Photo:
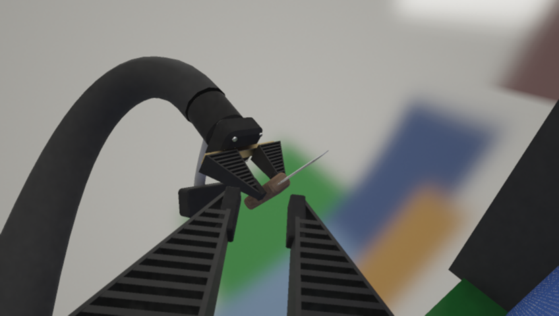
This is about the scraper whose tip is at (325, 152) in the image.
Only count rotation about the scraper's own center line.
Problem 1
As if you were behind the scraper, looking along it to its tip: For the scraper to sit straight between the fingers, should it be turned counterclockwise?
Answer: Yes
